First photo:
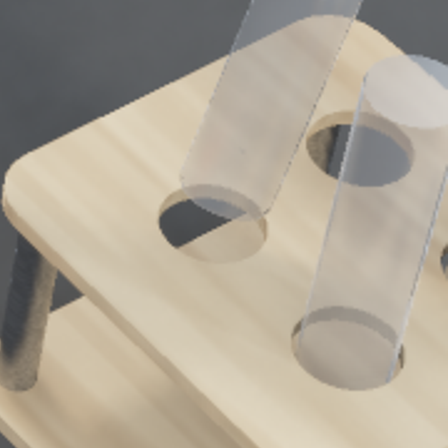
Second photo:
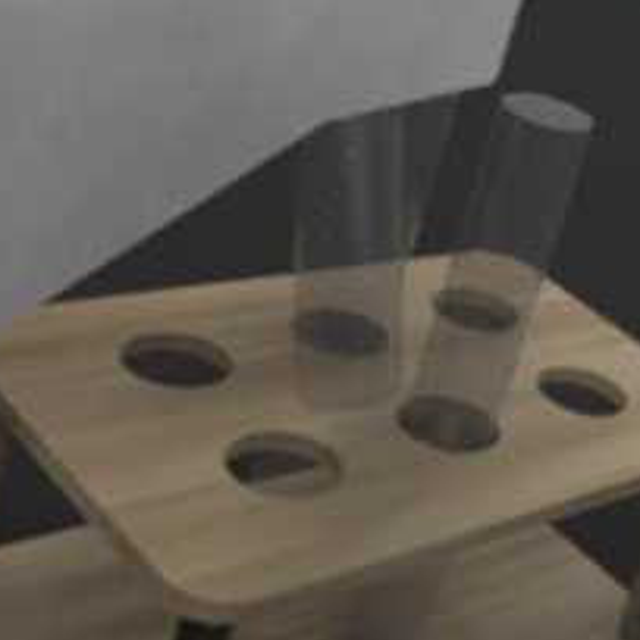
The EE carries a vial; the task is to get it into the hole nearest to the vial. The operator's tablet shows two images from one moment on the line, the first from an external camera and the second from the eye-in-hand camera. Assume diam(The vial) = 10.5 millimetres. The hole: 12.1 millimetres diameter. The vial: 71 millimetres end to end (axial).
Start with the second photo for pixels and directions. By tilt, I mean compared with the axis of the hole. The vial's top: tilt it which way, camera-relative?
Toward the camera.
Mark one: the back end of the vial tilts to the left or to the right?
left
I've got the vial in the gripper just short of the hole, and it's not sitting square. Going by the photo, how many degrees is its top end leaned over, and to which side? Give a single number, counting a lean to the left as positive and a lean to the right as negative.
17°
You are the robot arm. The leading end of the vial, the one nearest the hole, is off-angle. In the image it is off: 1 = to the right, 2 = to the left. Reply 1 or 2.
1
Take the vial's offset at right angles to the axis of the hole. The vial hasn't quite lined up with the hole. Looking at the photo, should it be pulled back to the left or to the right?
It should be pulled back to the left.
